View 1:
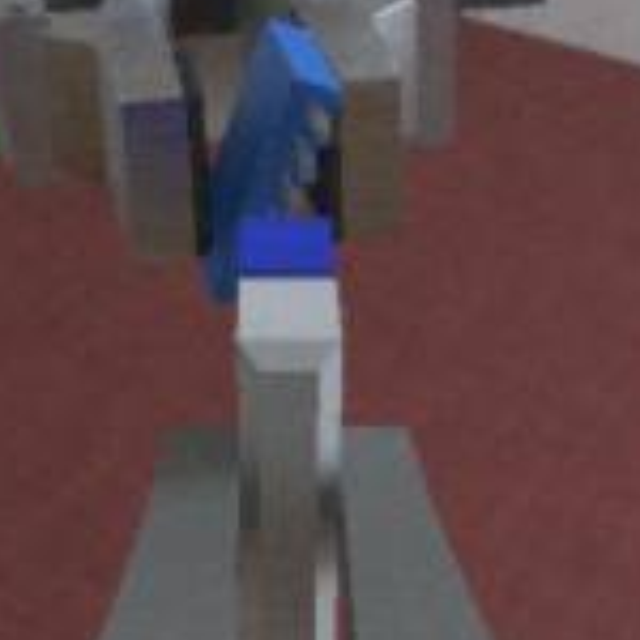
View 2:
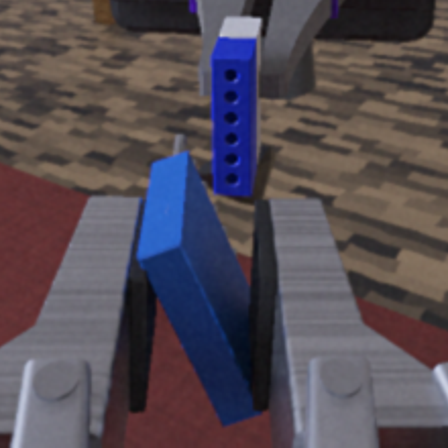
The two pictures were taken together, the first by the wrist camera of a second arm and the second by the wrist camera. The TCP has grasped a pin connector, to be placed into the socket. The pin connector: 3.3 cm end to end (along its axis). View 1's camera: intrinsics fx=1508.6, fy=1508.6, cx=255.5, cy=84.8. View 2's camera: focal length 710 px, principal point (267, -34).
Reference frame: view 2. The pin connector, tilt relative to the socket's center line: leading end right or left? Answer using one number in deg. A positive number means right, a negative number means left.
-8
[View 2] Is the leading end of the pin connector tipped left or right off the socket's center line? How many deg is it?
Left, 8°
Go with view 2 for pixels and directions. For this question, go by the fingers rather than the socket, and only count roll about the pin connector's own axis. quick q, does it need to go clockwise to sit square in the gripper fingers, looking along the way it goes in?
yes
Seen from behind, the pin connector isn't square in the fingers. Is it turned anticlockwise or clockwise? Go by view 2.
anticlockwise
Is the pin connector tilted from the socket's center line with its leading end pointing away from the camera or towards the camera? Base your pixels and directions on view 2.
Away
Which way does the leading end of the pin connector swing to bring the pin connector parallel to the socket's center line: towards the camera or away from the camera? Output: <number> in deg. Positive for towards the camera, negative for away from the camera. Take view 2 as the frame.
2
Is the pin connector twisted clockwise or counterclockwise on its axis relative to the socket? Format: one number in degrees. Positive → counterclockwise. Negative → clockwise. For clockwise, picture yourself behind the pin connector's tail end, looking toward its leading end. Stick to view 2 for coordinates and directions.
20
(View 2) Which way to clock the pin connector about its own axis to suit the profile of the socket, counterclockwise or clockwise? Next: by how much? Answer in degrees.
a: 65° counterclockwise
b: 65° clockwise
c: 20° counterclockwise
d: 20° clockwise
d
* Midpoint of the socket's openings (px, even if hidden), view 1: (283, 368)
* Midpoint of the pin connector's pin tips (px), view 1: (287, 232)
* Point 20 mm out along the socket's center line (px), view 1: (280, 275)
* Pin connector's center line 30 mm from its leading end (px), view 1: (251, 135)
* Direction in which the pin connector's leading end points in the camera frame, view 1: [0.14, 0.35, -0.93]
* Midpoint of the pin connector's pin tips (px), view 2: (207, 197)
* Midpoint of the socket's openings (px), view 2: (231, 129)
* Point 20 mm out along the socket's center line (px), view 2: (218, 182)
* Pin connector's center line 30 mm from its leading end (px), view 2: (203, 325)
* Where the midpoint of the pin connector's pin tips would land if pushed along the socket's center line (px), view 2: (227, 121)
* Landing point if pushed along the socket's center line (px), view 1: (292, 353)
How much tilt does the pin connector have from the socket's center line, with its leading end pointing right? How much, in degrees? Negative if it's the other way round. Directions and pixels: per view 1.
8
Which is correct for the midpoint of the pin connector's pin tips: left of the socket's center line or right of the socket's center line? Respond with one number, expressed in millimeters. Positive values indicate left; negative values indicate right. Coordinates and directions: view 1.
-0.9
